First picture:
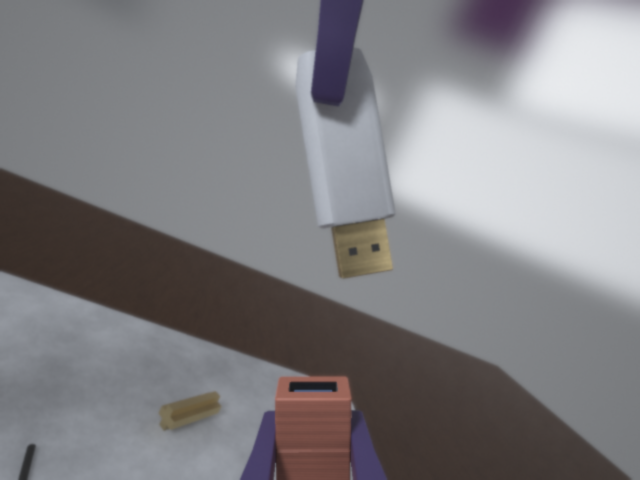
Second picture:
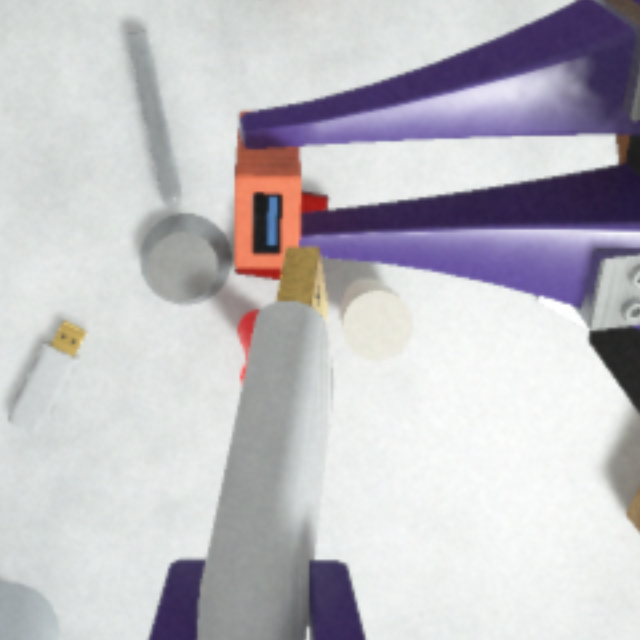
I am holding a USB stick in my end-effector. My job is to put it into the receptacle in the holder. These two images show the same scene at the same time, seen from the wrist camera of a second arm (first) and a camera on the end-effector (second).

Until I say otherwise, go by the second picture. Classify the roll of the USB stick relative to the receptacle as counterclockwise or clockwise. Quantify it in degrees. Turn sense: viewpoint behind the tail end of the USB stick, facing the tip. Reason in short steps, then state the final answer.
Across its tip, its midline runs from [291, 278] to [324, 278]
Matched to the receptacle, that would run from [291, 276] to [324, 280]
So it's rolled about 8° counterclockwise
Answer: 8 degrees counterclockwise
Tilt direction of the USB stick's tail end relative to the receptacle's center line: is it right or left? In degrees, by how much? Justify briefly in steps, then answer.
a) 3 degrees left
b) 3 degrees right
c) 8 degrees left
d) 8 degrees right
Tip at [307, 278]
30 mm back along its center line: [276, 481]
If it were straight, that would be at [316, 454]
The difference has a component of 40.5 px left
At about 9.38 px/mm, that's 40.5 / 9.38 = 4.3 mm
Its tail end leans asin(4.3 / 30) = 8° that way, so its tip points right
Answer: c
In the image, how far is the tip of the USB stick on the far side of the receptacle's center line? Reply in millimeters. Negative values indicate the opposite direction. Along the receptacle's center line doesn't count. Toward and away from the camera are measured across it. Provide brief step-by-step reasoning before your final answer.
The second picture: tip at [307, 278], receptacle at [267, 224]
The first picture: tip at [365, 273], receptacle at [313, 386]
Let g be the gap along the axis, d the offset away from the second picture's camera, and s the offset to the right in the second picture
s ≈ 5.9 mm
In the second picture it looks 7.1 mm out along the axis: 0.56 g + 0.83 d - 0.03 s = 7.1
In the first picture it looks 23.9 mm out along the axis: 0.87 g - 0.02 d - 0.49 s = 23.9
Solving: g = 30.5 mm, d = -11.8 mm
Answer: -11.8
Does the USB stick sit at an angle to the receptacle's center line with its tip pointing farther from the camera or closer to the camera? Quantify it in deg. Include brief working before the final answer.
Tip at [307, 278]
30 mm back along its center line: [276, 481]
If it were straight, that would be at [316, 454]
The difference has a component of 31.4 px farther from the camera
At about 6.79 px/mm, that's 31.4 / 6.79 = 4.6 mm
Its tail end leans asin(4.6 / 30) = 9° that way, so its tip points closer to the camera
Answer: 9 degrees closer
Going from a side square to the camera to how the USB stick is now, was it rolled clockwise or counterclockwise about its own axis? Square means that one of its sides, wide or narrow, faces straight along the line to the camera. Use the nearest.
Counterclockwise
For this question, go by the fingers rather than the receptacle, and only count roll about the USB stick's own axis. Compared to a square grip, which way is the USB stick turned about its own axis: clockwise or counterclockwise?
Counterclockwise
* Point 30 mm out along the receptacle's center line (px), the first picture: [313, 271]
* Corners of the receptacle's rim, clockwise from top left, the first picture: [289, 381], [336, 381], [338, 391], [288, 392]
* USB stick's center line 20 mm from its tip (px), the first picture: [351, 188]
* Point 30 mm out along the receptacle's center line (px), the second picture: [265, 346]
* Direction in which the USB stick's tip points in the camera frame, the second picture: [0.13, -0.57, 0.81]
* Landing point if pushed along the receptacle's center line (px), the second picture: [302, 162]
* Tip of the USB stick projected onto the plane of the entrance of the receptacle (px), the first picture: [363, 398]
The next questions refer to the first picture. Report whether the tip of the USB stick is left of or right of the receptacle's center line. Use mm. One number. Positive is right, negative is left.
12.5
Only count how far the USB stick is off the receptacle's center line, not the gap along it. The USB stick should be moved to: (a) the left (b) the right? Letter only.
a
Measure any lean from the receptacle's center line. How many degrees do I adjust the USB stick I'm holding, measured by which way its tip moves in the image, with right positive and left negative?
-10°
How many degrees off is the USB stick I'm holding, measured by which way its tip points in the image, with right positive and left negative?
10°
